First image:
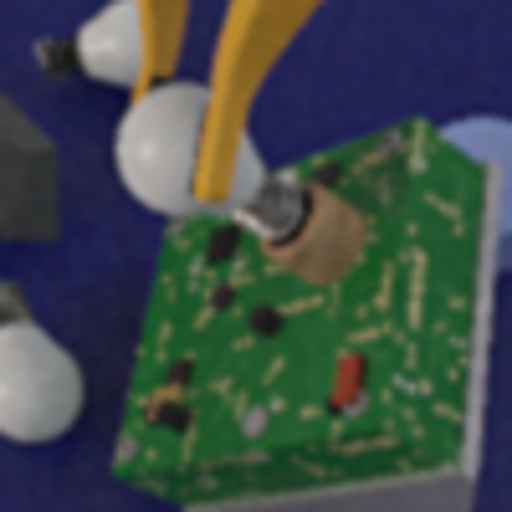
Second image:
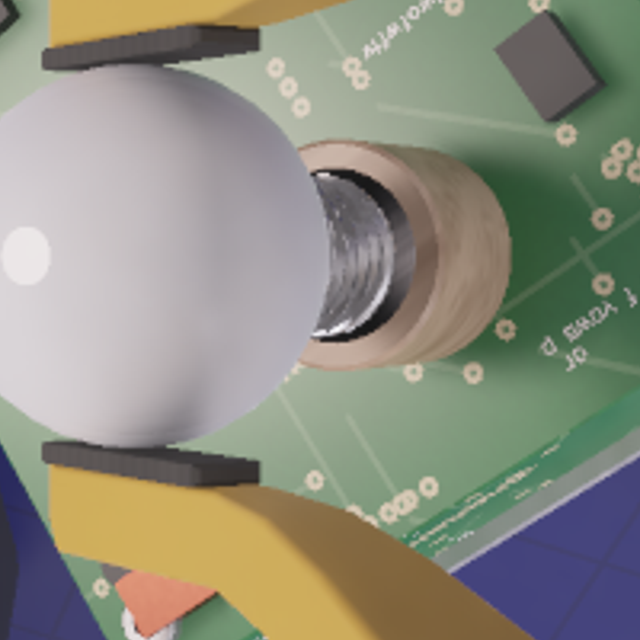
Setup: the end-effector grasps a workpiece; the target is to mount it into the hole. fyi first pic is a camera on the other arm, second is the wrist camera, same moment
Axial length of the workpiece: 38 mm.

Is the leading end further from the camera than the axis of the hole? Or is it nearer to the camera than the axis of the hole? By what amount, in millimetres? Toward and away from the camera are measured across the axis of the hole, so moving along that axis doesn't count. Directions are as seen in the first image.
Nearer, 0.1 mm
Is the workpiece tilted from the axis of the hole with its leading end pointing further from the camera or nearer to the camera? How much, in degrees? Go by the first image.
0°
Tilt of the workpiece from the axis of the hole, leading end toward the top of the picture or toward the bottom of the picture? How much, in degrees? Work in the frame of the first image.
0°
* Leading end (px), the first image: (283,214)
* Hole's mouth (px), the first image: (289,218)
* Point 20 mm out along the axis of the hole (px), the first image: (214,170)
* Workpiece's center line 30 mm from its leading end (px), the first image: (168,140)
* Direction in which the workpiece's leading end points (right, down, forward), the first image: [0.60, 0.52, 0.61]
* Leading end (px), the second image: (323,256)
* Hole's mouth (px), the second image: (332,255)
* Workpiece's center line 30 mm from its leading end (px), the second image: (102,256)
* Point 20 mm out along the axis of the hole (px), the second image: (197,255)
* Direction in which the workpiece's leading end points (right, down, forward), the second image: [0.60, 0.00, 0.80]
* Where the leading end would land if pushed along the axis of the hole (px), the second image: (333,256)
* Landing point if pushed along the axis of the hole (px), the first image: (289,218)
